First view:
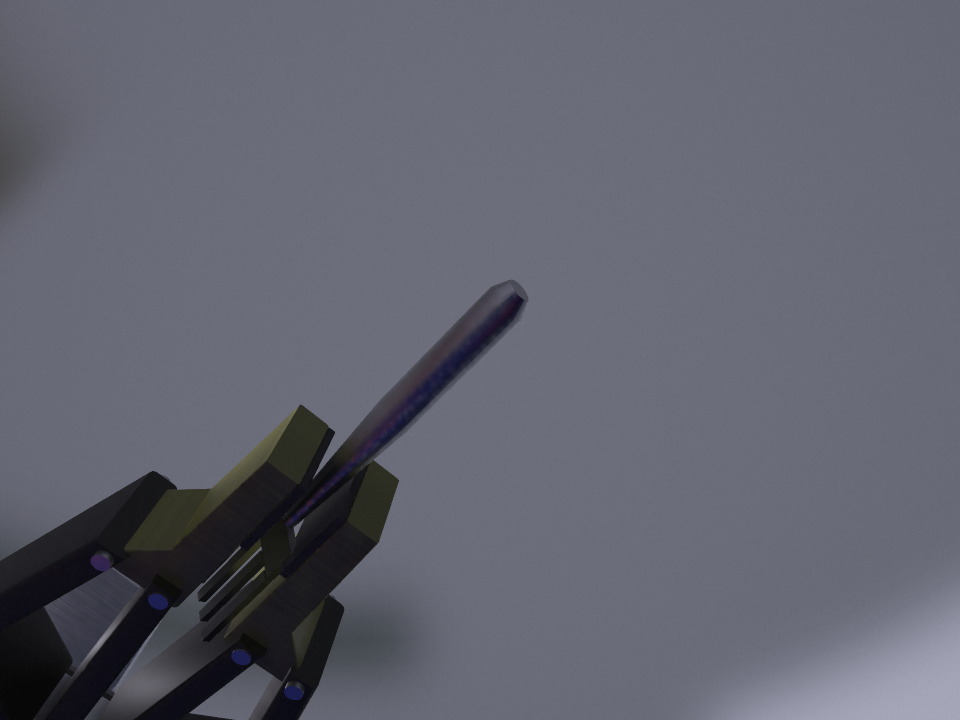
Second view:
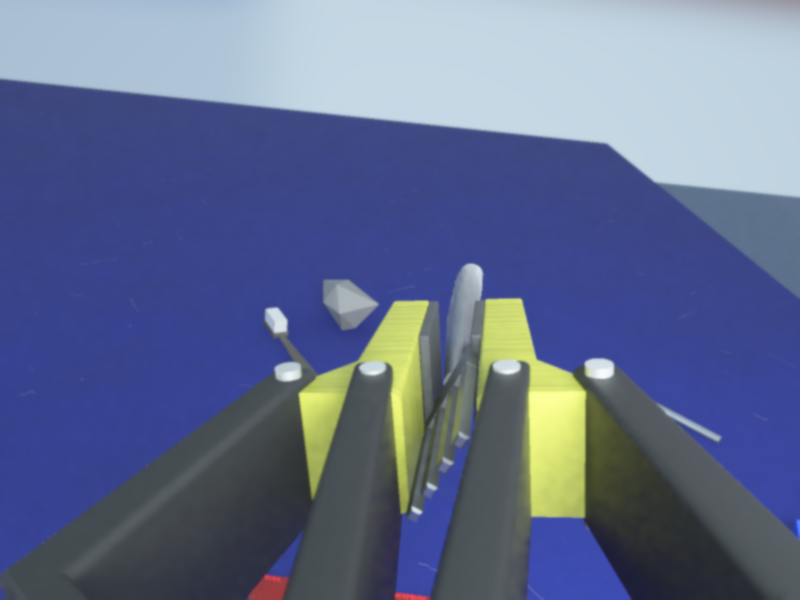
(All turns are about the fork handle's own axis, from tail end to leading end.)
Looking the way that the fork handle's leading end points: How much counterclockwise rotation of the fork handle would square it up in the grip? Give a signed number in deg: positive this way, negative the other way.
+31

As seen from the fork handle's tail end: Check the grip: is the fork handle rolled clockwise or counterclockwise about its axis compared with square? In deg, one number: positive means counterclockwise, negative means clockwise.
-31

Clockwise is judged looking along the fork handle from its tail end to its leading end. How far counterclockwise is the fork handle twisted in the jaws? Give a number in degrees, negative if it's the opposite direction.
-31

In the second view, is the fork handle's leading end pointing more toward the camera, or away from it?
Away
